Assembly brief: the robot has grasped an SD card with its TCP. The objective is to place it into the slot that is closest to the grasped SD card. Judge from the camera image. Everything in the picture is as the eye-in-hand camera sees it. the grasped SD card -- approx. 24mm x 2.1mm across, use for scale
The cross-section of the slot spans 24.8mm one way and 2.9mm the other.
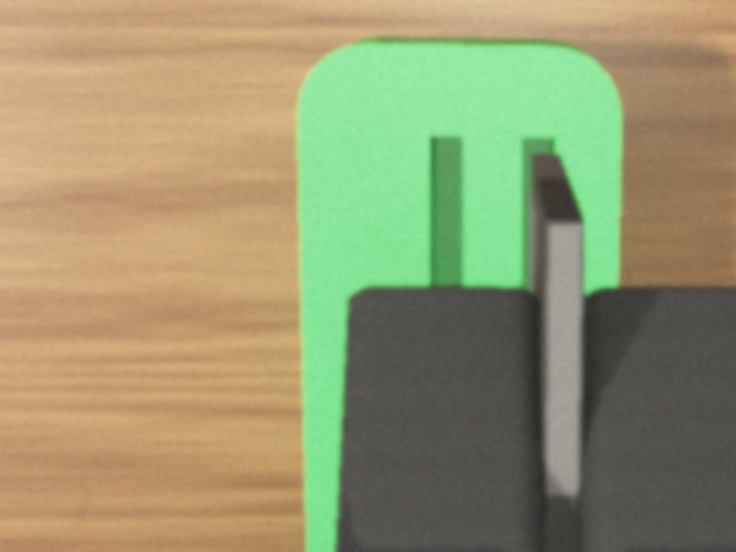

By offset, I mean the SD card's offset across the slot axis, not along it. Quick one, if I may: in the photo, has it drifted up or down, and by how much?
Up, 1.5 mm
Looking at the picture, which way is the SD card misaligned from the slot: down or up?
Up
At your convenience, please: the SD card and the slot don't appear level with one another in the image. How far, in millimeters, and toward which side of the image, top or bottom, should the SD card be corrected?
Toward the bottom, 1.5 mm
